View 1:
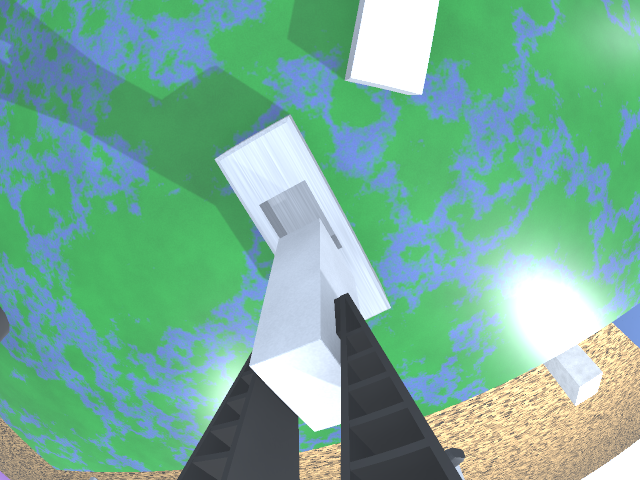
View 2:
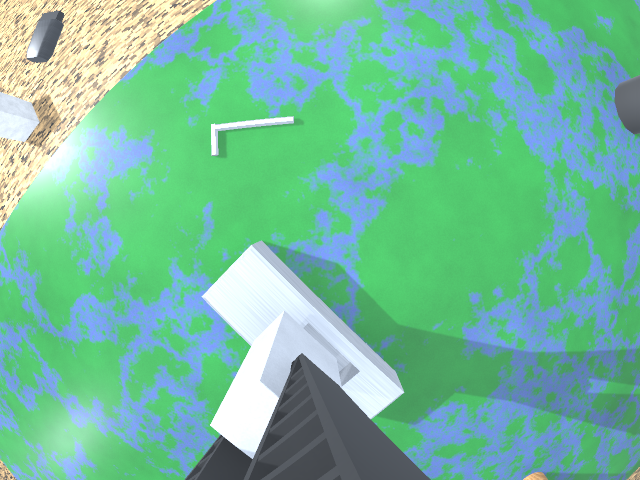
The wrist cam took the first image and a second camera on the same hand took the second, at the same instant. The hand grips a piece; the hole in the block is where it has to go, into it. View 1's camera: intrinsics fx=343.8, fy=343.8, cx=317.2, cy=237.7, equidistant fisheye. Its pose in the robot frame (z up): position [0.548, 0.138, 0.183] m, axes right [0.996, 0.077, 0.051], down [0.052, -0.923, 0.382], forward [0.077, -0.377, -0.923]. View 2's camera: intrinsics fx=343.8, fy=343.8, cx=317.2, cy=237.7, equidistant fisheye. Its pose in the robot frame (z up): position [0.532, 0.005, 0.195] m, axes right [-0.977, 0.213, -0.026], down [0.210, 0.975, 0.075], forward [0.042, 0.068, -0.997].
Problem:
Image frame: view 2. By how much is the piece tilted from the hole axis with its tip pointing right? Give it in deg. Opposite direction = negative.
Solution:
-1.9

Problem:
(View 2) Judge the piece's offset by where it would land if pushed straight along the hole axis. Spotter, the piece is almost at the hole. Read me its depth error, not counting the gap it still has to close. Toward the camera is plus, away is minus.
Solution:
+9.3 mm

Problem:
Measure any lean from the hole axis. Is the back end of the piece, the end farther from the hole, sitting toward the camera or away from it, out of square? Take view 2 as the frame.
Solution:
Toward the camera

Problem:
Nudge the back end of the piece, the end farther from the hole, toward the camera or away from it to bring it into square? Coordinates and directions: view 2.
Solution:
Away from it
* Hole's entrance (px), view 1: (301, 226)
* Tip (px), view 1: (317, 258)
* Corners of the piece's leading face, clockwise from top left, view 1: (278, 238), (319, 217), (354, 277), (315, 295)
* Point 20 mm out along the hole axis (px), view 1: (302, 243)
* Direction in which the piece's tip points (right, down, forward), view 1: [0.00, -0.42, 0.91]
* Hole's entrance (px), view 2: (317, 362)
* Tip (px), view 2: (295, 349)
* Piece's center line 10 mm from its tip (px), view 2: (294, 356)
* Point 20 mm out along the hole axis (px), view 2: (316, 380)
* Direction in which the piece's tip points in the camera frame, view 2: [-0.01, -0.02, 1.00]
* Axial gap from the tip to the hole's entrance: 7.9 mm
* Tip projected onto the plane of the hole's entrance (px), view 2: (296, 343)
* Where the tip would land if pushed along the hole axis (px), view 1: (316, 251)
